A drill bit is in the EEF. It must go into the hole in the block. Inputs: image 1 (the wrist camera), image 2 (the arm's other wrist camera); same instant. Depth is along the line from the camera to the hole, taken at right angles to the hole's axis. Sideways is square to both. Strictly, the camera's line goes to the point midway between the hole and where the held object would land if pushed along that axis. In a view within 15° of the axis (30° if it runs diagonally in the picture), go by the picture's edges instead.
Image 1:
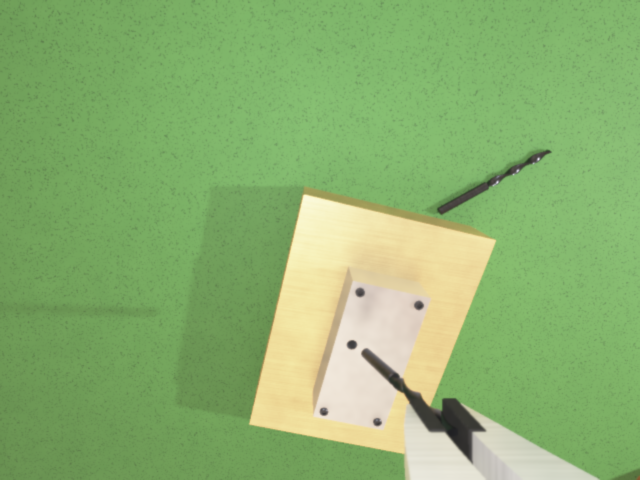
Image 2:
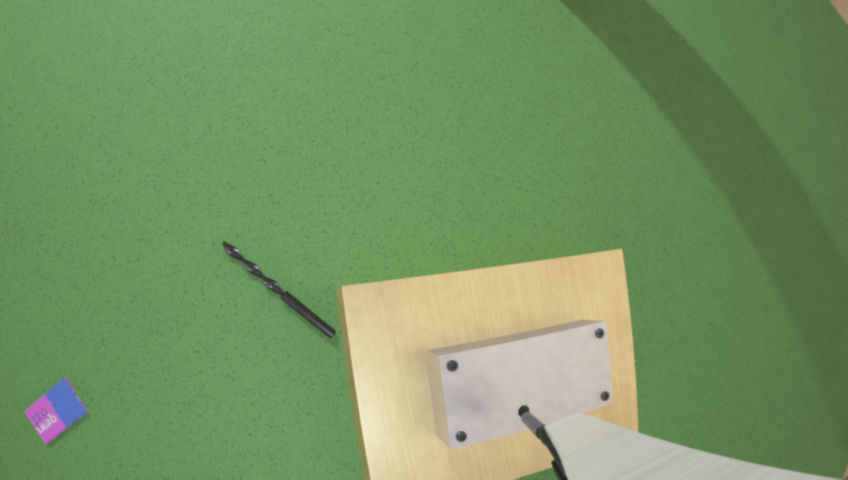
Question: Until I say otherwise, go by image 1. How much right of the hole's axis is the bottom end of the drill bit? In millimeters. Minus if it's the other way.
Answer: 6.3
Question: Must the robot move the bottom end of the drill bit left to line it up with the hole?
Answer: yes
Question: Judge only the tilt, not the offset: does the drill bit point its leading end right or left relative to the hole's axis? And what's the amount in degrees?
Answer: left, 15°
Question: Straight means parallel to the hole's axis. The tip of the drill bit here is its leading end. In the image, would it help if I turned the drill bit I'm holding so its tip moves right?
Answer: Yes
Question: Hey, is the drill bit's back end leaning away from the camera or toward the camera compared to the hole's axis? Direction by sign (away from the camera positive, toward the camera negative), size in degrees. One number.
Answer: -12
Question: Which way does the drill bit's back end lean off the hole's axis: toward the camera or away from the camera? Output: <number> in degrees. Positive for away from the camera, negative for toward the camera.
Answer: -12
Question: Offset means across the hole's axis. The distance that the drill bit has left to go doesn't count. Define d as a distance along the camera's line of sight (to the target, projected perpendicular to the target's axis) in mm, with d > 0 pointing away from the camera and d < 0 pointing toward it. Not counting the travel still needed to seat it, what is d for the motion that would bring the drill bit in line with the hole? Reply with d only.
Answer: 5.5
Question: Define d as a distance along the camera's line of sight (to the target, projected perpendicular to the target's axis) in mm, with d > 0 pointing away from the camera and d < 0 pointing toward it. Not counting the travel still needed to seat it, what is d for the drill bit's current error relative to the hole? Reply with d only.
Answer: -5.5
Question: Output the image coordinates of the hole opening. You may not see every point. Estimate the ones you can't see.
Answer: (351, 344)
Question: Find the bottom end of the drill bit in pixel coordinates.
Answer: (365, 353)
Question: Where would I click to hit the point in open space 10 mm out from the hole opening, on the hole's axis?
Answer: (354, 354)
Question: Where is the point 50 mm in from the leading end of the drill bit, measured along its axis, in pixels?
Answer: (411, 394)
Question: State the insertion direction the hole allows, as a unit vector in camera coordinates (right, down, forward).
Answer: [-0.01, -0.28, 0.96]
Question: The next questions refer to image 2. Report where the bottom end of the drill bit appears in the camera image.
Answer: (527, 418)
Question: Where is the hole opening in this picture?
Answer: (523, 411)
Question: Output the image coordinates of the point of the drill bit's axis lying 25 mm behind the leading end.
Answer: (538, 428)
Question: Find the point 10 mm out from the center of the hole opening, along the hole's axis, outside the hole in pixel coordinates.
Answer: (533, 415)
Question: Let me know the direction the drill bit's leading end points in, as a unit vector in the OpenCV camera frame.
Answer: [0.04, 0.21, 0.98]
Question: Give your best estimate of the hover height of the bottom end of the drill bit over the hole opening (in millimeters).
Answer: 18.7 mm
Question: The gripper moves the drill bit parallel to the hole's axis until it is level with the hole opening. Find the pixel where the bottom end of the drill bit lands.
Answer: (508, 409)
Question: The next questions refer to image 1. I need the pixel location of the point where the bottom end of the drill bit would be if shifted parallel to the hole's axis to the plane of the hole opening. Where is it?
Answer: (360, 334)
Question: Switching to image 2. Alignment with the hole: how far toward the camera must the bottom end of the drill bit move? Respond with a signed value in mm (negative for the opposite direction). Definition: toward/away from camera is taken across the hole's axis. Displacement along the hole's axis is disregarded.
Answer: -8.1
